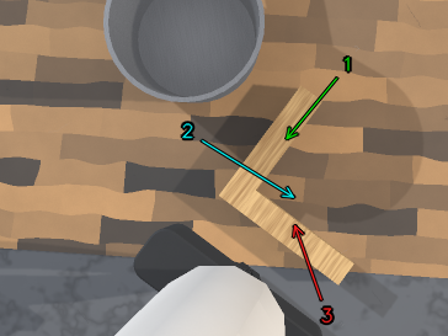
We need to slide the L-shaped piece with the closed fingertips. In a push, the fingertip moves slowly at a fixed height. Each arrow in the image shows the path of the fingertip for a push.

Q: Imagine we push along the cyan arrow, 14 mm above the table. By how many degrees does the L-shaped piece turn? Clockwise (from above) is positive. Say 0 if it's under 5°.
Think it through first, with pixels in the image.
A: The push goes from [202, 140] to [293, 196].
In the image, it goes mostly right.
The center of mass is at [283, 189].
The push's line passes through the center of mass.
Pushing right, through the center of mass, slides it with almost no turn.
Answer: 0
